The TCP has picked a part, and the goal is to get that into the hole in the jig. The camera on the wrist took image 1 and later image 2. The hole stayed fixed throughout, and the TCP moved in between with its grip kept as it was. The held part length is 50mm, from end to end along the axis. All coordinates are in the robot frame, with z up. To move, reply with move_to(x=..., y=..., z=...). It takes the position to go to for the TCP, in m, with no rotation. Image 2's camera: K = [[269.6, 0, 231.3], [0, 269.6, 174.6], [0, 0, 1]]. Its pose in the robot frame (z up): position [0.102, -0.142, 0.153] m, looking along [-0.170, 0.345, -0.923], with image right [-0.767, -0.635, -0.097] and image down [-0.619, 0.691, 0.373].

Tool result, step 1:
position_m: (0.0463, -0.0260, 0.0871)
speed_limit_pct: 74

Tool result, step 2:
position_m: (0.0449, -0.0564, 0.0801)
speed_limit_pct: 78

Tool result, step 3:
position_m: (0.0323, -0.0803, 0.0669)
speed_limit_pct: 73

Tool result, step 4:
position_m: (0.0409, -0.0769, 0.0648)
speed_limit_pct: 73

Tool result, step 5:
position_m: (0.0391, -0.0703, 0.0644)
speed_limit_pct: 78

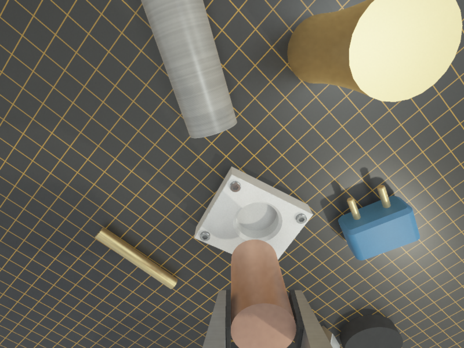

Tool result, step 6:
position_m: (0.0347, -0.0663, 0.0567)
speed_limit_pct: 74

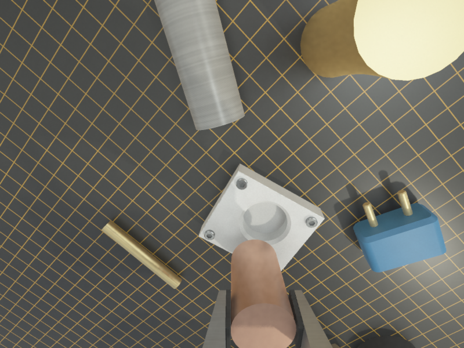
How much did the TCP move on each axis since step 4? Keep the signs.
(-0.0062, 0.0106, -0.0081)
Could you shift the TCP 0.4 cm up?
move_to(x=0.0347, y=-0.0663, z=0.0607)
